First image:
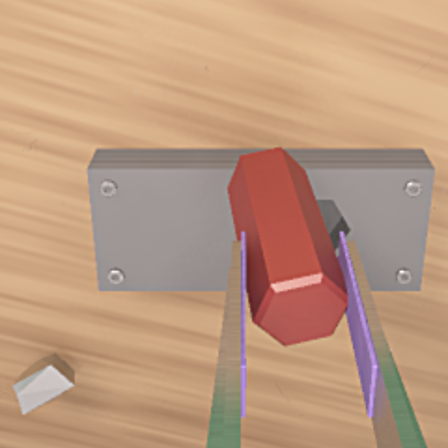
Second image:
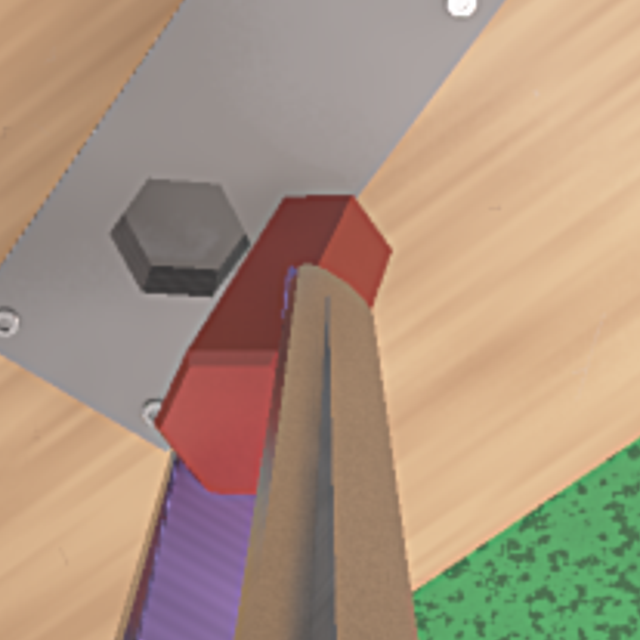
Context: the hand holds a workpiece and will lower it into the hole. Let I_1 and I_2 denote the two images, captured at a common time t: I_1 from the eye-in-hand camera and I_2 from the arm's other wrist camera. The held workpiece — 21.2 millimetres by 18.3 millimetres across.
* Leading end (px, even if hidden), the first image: (265, 177)
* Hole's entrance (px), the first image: (311, 230)
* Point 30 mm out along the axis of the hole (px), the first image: (322, 292)
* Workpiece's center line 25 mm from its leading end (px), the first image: (282, 237)
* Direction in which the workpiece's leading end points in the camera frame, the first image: [-0.13, -0.53, 0.84]
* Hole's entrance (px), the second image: (180, 238)
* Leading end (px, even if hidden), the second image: (326, 248)
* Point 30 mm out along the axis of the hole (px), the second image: (152, 327)
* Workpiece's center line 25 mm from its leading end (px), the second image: (289, 324)
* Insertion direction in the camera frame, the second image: [-0.05, -0.24, 0.97]
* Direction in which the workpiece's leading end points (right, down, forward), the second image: [0.15, -0.25, 0.96]
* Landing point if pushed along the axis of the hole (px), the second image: (326, 237)
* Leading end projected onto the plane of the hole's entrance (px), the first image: (265, 170)
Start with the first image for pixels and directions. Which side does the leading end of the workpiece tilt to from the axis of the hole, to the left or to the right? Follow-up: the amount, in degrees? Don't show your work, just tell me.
6 degrees left
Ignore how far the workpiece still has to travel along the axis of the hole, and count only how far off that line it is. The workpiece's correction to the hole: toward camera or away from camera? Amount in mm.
Away from camera, 20 mm.
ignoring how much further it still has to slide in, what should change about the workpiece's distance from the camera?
make it farther
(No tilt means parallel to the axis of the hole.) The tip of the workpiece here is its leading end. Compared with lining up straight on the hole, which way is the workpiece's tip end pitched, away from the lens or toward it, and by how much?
Toward the lens, 10°
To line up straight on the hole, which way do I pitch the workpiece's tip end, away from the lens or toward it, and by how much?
Away from the lens, 10°
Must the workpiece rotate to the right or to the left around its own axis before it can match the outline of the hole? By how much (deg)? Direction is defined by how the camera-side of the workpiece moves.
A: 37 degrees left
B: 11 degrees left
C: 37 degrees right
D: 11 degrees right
D
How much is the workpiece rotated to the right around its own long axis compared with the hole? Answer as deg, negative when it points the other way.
-11
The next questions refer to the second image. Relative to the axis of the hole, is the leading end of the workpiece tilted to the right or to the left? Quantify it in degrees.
11 degrees right
